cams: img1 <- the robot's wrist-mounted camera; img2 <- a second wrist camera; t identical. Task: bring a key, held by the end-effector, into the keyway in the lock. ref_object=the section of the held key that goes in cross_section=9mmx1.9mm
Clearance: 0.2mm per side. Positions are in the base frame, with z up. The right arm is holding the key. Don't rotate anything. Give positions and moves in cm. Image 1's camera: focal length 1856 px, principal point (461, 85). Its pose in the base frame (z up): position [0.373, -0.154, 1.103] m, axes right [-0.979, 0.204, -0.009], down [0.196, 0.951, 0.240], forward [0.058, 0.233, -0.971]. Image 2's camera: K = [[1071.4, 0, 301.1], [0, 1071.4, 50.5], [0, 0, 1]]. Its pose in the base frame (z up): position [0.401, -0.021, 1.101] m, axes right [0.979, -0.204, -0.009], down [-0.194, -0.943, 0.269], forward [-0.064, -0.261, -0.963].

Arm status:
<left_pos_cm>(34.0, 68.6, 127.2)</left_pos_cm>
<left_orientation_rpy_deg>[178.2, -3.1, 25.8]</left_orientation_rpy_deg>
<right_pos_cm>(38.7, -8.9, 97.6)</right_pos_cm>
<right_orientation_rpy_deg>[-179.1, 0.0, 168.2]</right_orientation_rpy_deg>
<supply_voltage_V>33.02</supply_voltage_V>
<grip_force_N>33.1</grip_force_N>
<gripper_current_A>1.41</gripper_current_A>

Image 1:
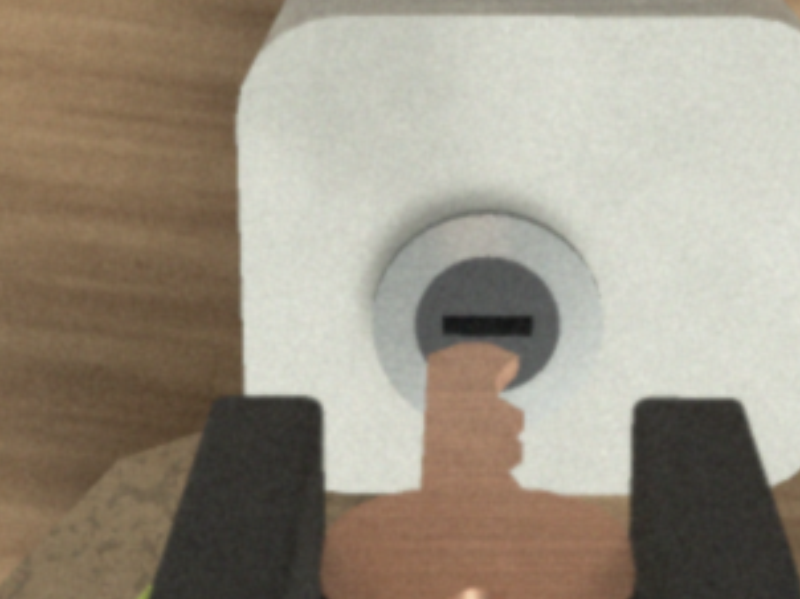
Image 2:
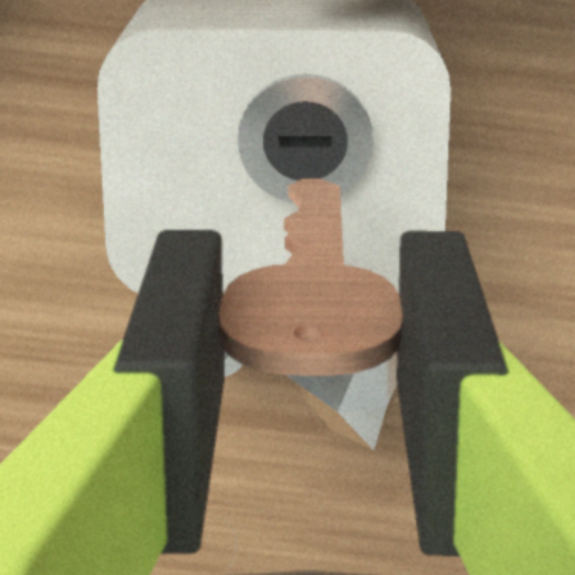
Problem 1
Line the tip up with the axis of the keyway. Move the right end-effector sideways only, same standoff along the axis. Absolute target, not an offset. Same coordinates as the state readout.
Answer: (38.6, -8.6, 97.6)
